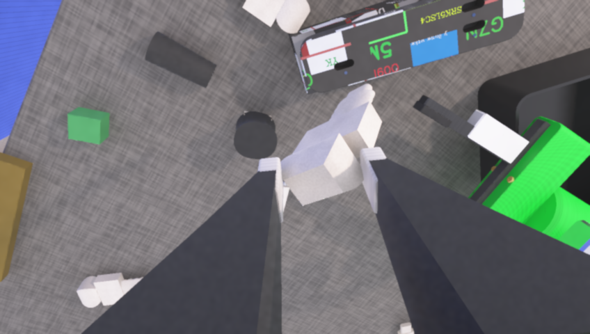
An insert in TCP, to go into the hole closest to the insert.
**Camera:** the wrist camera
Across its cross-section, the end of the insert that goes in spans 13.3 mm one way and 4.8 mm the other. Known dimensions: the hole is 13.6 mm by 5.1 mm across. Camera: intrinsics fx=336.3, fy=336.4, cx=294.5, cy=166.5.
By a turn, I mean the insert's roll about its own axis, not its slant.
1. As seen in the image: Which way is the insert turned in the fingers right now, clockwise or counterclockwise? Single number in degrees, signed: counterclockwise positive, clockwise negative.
31

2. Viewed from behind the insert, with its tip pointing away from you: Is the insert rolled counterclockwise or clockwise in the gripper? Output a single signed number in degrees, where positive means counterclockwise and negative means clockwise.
31

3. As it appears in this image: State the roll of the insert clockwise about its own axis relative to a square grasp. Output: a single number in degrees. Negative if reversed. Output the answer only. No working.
-31

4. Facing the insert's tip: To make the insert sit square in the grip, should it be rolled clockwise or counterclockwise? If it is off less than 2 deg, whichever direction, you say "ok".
Counterclockwise
